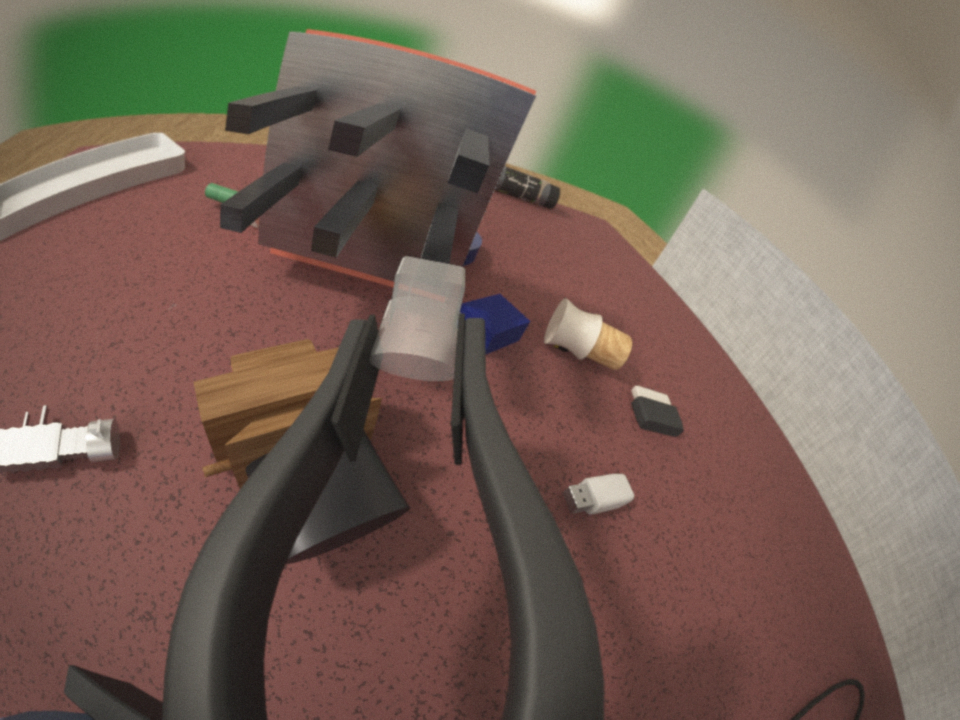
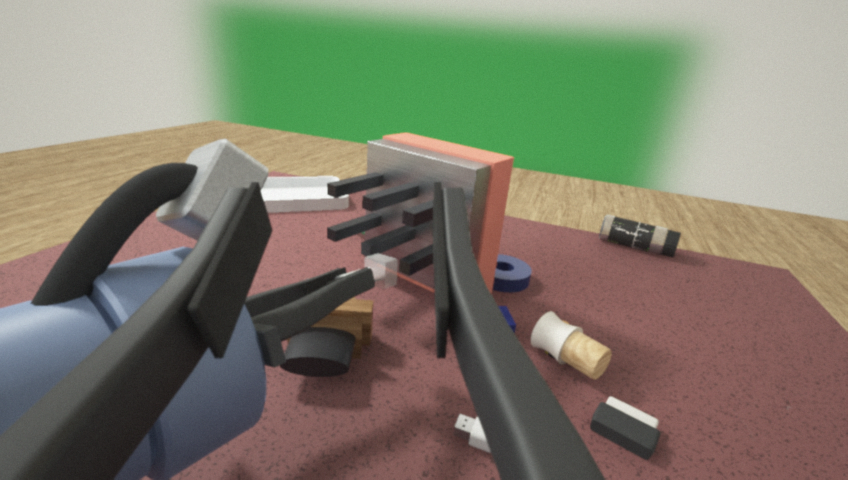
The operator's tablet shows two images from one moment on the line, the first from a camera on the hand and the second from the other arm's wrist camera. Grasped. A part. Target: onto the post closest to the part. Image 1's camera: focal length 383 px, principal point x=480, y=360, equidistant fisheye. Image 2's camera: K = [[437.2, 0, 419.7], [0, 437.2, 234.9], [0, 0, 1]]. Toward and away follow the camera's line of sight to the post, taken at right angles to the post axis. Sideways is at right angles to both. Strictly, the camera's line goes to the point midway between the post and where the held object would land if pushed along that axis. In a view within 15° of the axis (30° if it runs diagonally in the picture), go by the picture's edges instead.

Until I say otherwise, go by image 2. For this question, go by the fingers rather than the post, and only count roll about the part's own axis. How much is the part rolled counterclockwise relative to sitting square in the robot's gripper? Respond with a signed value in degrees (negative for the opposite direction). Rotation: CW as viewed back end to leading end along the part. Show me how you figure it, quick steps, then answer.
Across its leading end, its midline runs from x=386, y=281 to x=387, y=255
Square in the fingers, that would run from x=388, y=282 to x=384, y=255
So it's rolled about 13° clockwise
Answer: -13
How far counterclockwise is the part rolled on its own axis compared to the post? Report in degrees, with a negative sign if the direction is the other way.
+7
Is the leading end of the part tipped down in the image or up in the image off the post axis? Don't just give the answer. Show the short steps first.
Leading end at x=386, y=269
10 mm back along its center line: x=376, y=272
If it were straight, that would be at x=376, y=274
The difference has a component of 1.4 px up in the image
At about 1.62 px/mm, that's 1.4 / 1.62 = 0.9 mm
Its back end leans asin(0.9 / 10) = 5° that way, so its leading end points down in the image
Answer: Down
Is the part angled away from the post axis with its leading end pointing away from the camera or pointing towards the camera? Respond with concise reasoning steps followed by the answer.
If it were straight, the part would be seen about 48° from end-on
It's seen about 45° from end-on
Its back end leans 48 - 45 = 3° towards the camera, so its leading end points away from the camera
Answer: Away
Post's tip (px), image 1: x=431, y=273
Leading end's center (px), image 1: x=429, y=289
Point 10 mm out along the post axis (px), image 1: x=427, y=289
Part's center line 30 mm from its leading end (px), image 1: x=416, y=351
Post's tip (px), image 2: x=404, y=267
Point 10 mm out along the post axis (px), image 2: x=394, y=272
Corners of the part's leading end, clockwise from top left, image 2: x=377, y=253, x=397, y=258, x=396, y=285, x=376, y=278
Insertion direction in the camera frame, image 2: [0.62, -0.26, 0.74]
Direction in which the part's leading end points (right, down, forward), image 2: [0.61, -0.16, 0.78]
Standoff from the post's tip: 17.7 mm
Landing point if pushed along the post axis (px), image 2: x=404, y=260
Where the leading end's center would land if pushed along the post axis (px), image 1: x=435, y=259
